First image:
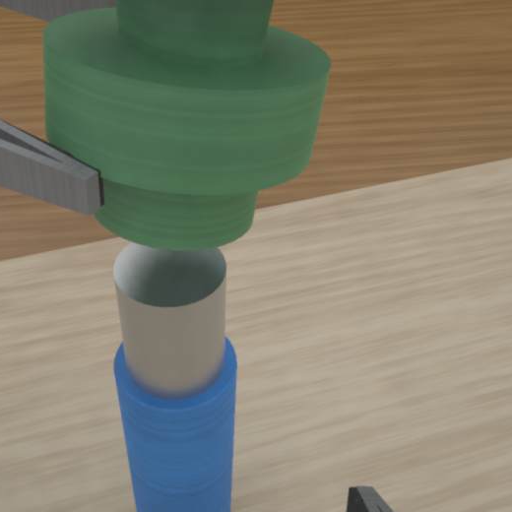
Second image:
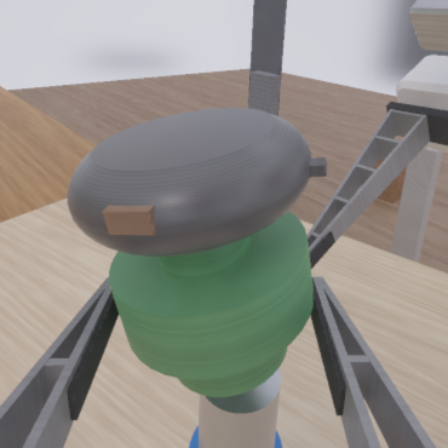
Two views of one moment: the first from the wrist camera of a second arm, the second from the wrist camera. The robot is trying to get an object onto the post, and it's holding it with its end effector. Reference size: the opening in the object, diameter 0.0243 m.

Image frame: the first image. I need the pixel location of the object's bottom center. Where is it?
(172, 208)

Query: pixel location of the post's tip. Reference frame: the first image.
(169, 267)

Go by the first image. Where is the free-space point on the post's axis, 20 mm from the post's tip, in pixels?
(165, 186)

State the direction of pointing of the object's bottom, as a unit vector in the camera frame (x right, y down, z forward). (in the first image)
[-0.10, 0.82, 0.57]

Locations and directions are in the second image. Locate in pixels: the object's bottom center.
(230, 345)

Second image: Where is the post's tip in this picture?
(240, 375)

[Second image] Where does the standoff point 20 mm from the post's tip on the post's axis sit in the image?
(243, 319)

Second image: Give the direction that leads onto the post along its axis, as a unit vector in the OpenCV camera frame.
[-0.05, 0.94, 0.34]

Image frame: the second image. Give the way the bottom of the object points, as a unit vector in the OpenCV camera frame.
[0.15, 0.93, 0.34]

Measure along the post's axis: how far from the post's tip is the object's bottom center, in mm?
12.3 mm

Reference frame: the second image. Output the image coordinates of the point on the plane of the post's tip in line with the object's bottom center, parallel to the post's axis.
(228, 379)

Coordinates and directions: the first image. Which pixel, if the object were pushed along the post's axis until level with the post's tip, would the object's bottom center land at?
(175, 256)

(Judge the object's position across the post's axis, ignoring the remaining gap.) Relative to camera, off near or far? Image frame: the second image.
Near

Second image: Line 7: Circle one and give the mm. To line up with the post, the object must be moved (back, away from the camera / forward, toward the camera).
Back, away from the camera, 1.3 mm

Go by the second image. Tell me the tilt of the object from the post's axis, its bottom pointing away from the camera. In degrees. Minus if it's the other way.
0

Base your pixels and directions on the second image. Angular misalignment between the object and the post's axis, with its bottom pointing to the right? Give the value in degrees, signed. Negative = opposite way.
11

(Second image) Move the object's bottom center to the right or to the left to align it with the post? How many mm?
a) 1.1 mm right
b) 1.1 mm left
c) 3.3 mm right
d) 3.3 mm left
c

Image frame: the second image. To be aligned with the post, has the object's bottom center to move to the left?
no
